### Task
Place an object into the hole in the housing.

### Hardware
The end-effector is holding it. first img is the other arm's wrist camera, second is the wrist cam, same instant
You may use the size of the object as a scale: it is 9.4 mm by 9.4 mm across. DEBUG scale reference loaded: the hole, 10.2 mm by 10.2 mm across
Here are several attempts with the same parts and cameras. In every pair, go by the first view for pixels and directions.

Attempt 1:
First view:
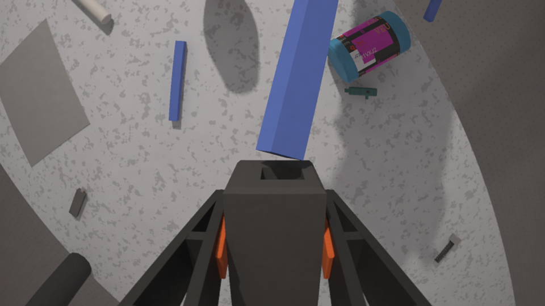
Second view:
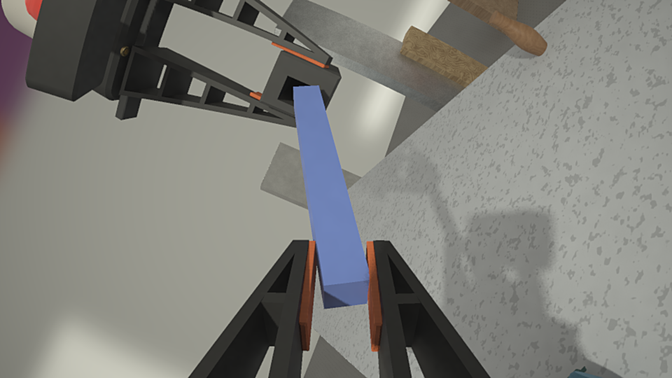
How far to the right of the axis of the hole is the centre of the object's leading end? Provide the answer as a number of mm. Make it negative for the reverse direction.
-0.9
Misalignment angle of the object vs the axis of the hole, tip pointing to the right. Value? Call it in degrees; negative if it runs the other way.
-13
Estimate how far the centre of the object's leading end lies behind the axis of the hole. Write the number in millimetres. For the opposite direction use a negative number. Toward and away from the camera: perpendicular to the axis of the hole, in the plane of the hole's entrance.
4.9
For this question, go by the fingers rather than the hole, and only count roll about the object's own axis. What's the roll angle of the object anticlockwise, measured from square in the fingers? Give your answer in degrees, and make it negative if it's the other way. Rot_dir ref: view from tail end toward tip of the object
-2
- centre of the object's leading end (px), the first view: (278, 154)

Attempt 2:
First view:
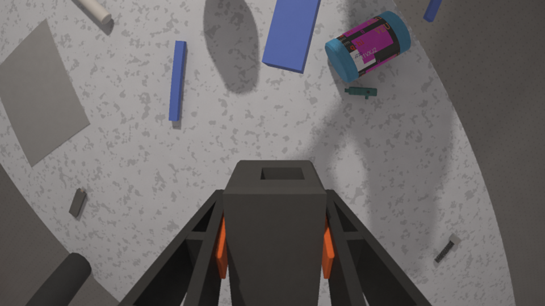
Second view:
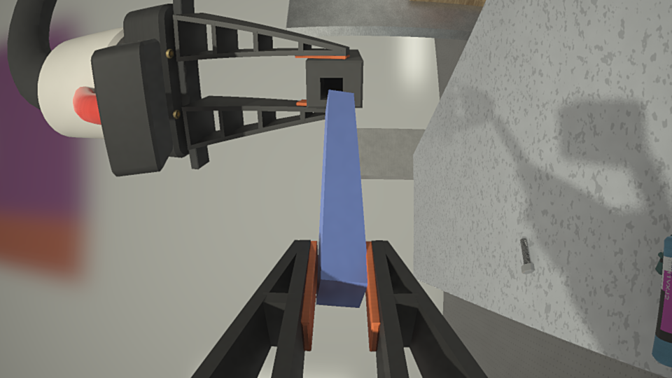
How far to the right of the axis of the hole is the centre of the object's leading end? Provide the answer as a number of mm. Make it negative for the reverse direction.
0.2
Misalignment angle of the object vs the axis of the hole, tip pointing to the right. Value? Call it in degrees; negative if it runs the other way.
-13
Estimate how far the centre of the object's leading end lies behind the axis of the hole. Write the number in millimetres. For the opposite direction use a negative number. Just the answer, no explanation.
3.7
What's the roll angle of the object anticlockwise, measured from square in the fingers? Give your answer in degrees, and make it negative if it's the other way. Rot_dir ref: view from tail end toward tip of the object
-9
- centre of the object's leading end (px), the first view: (283, 68)

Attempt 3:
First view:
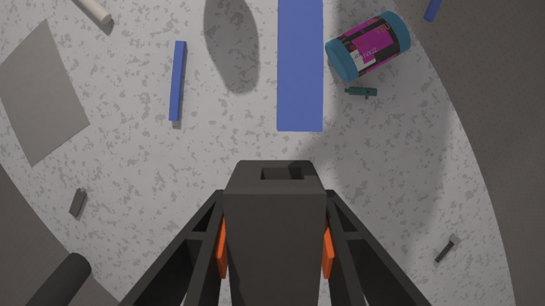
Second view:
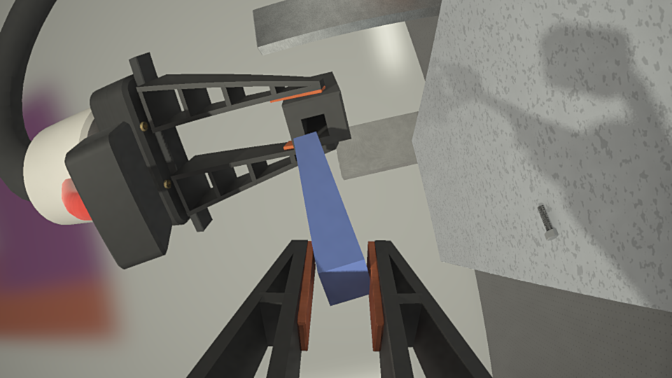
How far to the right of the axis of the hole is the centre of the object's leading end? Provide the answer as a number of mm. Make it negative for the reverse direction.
3.6
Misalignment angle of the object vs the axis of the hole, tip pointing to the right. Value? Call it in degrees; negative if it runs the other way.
0
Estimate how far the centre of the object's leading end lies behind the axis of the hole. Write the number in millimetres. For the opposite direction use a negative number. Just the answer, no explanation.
-3.9
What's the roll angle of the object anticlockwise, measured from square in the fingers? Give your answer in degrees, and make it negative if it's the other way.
14
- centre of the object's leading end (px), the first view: (298, 130)

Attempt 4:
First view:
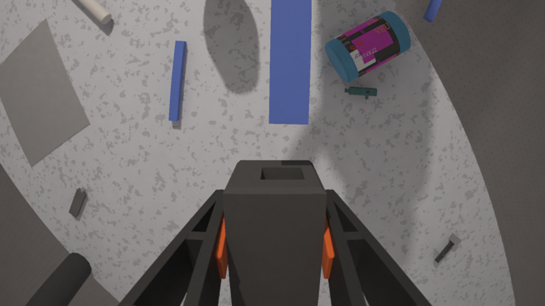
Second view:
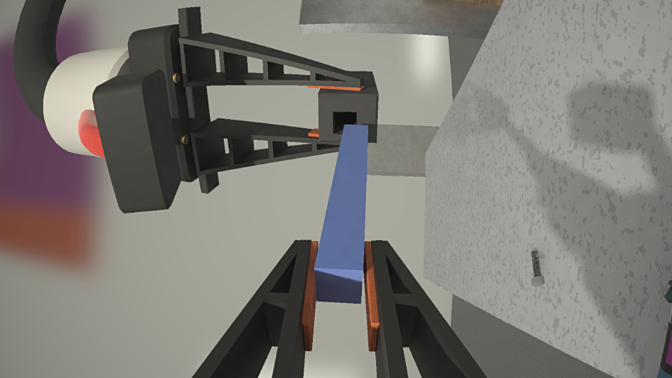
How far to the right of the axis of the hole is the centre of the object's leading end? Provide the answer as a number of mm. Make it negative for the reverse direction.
1.3
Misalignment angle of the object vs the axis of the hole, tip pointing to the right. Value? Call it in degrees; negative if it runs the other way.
-1
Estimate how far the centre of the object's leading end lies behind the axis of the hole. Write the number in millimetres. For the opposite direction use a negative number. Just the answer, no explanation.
4.9
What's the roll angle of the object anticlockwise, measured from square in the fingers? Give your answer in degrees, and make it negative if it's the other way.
0
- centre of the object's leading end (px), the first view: (287, 121)

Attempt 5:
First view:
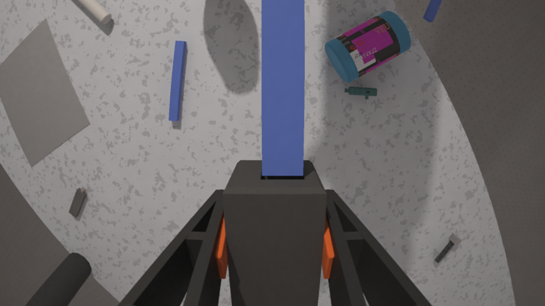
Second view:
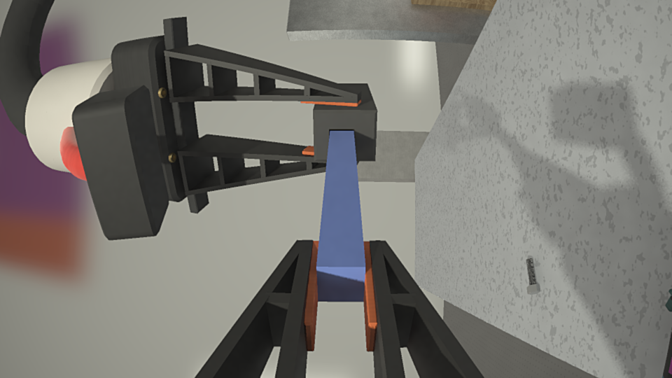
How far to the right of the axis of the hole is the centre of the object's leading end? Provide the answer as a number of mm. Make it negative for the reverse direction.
0.0
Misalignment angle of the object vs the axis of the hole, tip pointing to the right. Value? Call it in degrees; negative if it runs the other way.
0
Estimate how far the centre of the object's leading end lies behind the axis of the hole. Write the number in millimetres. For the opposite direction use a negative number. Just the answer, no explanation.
0.0
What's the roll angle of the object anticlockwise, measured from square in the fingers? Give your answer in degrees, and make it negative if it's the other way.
0
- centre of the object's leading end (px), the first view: (282, 170)
